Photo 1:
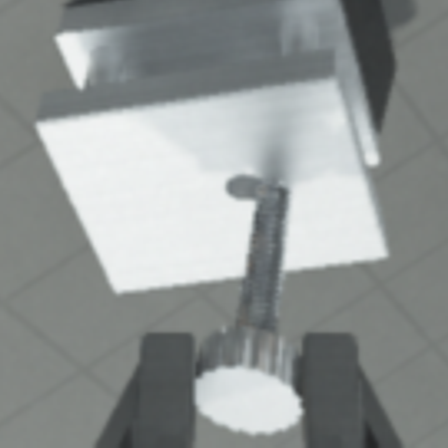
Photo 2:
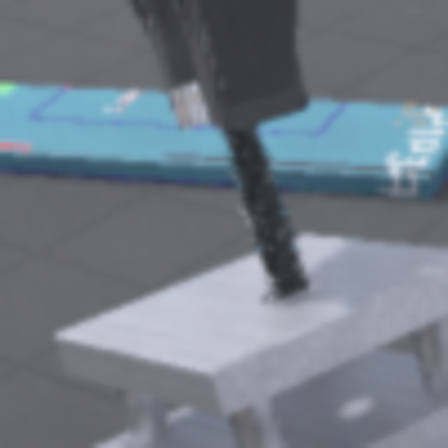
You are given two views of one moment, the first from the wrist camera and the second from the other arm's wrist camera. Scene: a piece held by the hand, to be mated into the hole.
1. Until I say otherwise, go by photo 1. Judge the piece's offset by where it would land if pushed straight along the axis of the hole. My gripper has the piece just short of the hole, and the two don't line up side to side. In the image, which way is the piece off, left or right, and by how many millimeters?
Right, 3.9 mm
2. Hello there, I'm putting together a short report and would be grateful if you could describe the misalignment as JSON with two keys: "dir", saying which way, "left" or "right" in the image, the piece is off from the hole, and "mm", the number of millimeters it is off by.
{"dir": "right", "mm": 3.9}
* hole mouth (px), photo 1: [244, 187]
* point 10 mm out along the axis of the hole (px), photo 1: [242, 261]
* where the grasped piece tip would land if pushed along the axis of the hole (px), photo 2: [293, 299]
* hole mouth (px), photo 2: [284, 293]
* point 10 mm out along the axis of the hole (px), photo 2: [260, 209]
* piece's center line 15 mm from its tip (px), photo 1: [259, 306]
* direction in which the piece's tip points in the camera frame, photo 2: [0.28, 0.95, 0.09]
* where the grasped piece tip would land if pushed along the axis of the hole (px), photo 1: [274, 188]
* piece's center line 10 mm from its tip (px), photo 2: [265, 209]
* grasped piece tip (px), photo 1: [274, 191]
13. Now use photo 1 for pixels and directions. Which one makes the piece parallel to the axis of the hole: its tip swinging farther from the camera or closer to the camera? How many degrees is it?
0°
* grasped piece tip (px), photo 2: [292, 296]
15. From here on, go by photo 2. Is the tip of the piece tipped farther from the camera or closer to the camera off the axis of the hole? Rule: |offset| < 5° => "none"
closer
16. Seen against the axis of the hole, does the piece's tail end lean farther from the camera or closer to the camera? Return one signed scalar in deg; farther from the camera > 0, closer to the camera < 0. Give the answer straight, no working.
7
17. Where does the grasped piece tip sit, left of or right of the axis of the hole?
right
